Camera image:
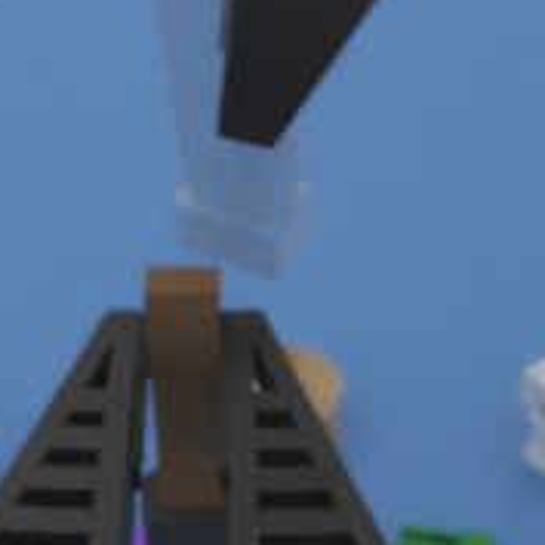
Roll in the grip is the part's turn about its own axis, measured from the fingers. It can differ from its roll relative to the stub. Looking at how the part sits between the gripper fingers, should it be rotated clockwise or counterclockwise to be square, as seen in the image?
Counterclockwise

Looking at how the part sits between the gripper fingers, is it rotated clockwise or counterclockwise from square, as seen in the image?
Clockwise

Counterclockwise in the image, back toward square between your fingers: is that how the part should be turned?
Yes

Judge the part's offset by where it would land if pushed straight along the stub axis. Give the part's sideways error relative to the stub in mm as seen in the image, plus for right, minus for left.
+8.4 mm

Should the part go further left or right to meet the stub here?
left

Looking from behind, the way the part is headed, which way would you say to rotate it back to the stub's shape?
Counterclockwise.

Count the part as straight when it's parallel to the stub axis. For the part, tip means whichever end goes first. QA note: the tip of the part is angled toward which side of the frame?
Right

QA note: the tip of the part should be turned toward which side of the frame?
Left

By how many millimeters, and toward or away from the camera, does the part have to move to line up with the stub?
6.4 mm toward the camera.

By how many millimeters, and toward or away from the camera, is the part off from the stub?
6.4 mm away from the camera.

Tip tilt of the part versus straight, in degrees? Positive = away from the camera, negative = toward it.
+6°
